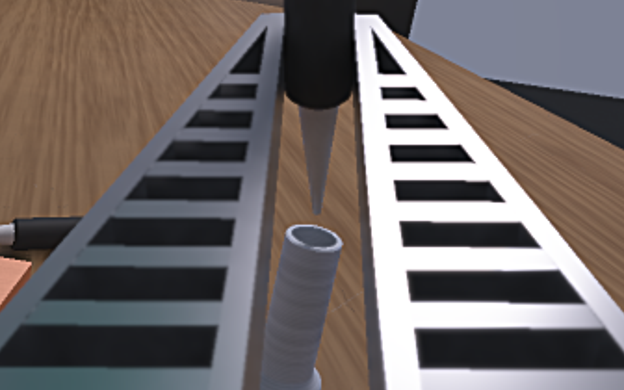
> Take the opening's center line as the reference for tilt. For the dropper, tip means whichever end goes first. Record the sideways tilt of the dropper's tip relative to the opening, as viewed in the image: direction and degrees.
Right, 9°

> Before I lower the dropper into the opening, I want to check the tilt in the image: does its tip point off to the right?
Yes

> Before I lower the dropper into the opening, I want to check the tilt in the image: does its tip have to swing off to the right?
No

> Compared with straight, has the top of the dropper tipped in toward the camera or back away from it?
It has tipped 20 degrees in toward the camera.

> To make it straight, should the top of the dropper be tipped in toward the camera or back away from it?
It should be tipped 20 degrees back away from the camera.

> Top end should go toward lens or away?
away

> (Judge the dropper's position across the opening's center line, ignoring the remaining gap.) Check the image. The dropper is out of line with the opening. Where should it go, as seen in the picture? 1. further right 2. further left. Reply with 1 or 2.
1
